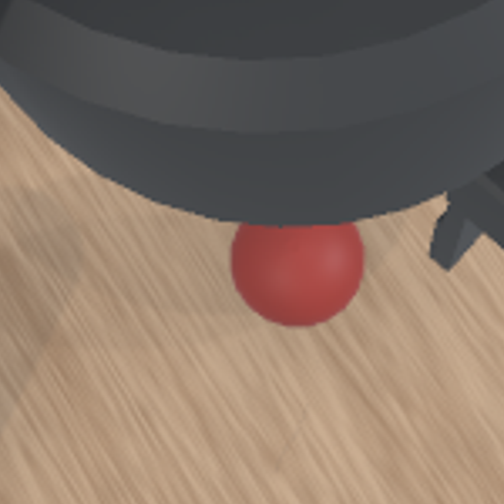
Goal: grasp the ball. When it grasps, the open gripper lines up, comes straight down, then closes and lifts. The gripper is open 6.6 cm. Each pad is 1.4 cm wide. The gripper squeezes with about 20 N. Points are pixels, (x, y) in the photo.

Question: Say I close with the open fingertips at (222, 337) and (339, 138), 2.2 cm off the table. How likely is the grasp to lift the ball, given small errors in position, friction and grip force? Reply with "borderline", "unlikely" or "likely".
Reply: likely
